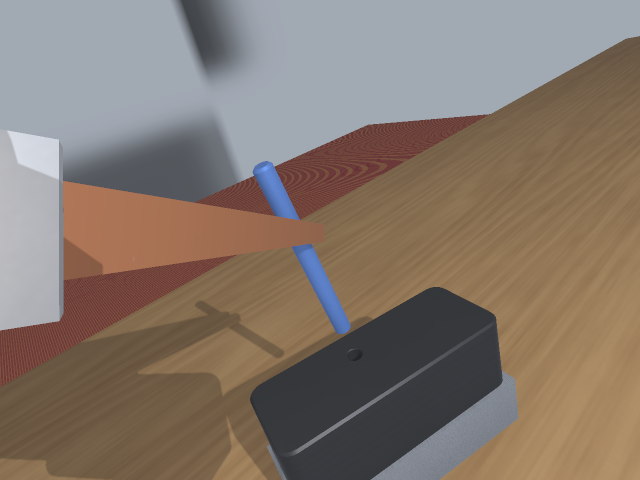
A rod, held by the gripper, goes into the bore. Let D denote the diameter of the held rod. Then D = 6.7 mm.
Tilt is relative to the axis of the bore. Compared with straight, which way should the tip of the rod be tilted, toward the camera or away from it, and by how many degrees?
Toward the camera, 9°
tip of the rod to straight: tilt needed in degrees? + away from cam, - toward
-9°
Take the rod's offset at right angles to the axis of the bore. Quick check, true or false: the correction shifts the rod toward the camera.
True
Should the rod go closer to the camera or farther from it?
Closer
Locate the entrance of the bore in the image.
(354,354)
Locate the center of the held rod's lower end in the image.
(343,328)
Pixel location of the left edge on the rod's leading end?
(337,331)
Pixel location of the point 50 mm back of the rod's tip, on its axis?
(295,233)
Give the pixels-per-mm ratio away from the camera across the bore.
1.6
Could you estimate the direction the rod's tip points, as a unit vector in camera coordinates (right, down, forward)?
[0.36, 0.77, 0.53]
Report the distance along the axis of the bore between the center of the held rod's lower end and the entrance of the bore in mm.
13.3 mm
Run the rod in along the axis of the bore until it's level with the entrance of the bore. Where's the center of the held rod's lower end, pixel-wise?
(351,354)
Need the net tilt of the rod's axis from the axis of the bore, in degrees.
11°
